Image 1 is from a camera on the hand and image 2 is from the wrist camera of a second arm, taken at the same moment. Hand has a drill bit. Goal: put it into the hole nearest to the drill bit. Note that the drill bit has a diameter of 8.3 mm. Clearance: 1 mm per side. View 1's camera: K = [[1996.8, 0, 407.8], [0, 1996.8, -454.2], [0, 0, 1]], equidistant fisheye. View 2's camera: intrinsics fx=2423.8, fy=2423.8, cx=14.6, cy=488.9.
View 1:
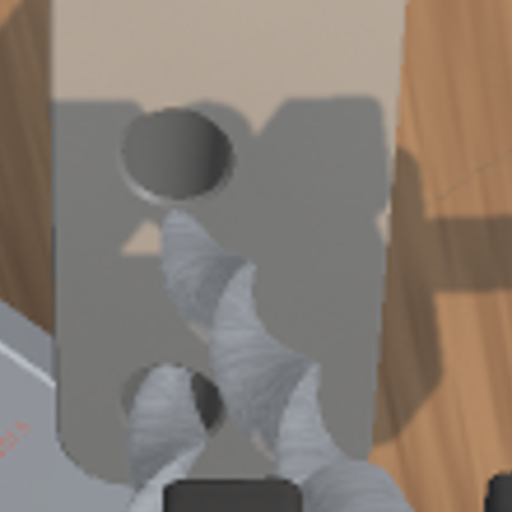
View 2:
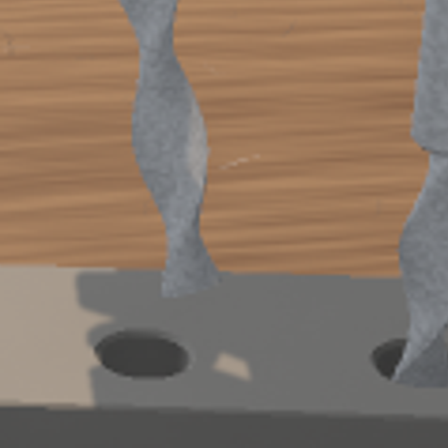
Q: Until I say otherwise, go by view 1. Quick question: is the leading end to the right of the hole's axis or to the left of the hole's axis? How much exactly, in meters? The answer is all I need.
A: 0.0027 m right
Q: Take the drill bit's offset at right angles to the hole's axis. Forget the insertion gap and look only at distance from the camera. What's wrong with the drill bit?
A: Too far from the camera.
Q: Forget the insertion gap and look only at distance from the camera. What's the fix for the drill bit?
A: Move it toward the camera.
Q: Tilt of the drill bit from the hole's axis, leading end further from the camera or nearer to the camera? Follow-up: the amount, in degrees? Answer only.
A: 13° further
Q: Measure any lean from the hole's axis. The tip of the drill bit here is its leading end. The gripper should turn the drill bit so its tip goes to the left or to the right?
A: So the tip goes to the right.
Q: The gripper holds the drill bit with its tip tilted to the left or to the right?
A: The tip is tilted to the left.
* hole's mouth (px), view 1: [174, 158]
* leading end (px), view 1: [191, 243]
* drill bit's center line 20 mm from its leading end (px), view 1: [242, 333]
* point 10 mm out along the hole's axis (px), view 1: [166, 215]
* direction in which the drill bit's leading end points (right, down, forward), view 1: [-0.31, -0.07, 0.95]
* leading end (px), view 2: [191, 289]
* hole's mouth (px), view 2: [145, 353]
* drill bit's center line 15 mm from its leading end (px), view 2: [172, 157]
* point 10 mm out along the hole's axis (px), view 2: [149, 274]
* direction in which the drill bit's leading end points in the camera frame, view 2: [0.16, 0.95, 0.27]
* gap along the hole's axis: 0.0072 m
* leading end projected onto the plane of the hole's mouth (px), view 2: [187, 345]
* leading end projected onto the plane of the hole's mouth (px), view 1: [196, 202]
